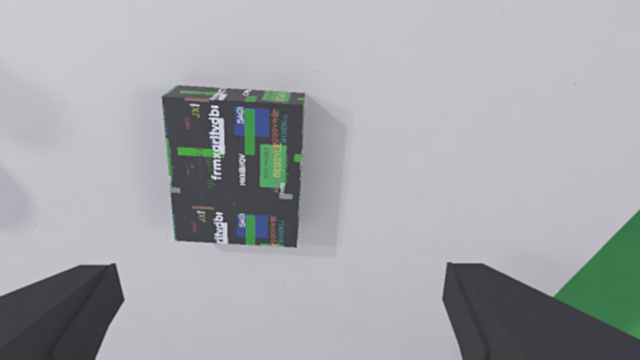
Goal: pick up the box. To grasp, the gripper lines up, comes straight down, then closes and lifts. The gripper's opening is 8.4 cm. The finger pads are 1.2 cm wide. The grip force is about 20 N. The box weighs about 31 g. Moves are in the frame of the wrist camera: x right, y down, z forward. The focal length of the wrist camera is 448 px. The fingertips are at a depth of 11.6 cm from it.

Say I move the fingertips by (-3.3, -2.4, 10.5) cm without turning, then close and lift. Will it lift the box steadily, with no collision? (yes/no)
no
